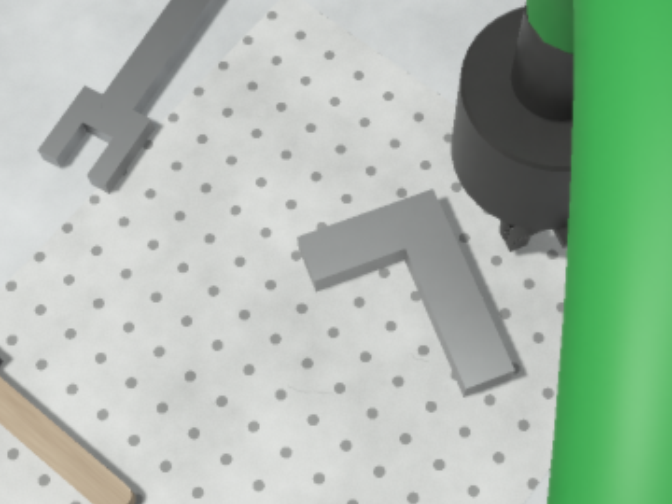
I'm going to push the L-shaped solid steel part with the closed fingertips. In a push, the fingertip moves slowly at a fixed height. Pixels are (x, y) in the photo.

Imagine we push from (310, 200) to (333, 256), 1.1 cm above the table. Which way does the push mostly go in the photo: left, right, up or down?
down

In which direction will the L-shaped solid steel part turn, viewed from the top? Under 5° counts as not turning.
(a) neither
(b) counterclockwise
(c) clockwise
b
